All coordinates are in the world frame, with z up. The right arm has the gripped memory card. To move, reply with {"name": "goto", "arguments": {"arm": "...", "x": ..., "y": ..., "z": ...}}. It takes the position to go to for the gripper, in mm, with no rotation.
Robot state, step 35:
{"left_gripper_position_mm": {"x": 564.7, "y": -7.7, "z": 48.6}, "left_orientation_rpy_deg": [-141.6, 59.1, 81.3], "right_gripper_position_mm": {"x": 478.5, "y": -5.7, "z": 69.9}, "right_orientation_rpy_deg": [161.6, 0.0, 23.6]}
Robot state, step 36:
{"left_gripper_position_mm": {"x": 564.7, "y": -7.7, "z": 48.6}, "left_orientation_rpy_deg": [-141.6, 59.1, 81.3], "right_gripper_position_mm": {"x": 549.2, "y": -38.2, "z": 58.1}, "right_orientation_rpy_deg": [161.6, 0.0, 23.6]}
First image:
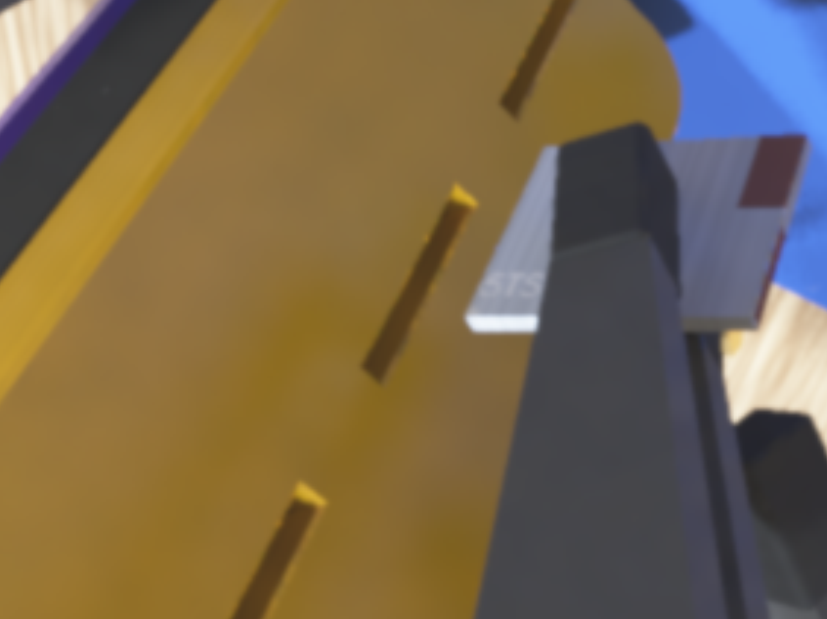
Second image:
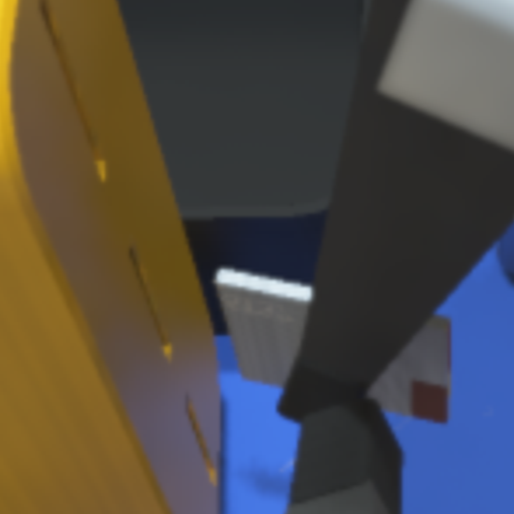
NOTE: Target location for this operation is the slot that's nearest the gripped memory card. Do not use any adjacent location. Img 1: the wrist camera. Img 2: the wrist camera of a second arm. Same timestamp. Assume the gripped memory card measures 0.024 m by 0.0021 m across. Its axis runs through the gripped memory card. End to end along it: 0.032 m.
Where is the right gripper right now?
{"x": 549.2, "y": -38.2, "z": 58.1}
